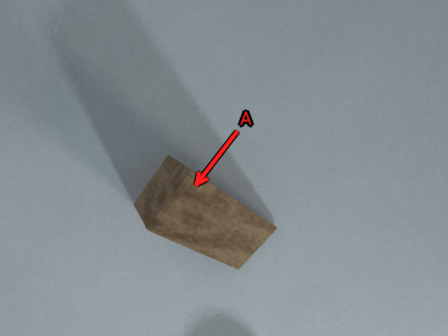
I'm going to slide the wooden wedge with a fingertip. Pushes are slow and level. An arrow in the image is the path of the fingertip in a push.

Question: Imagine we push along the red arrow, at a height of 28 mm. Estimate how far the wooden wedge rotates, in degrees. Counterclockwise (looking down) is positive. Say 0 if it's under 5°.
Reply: 16
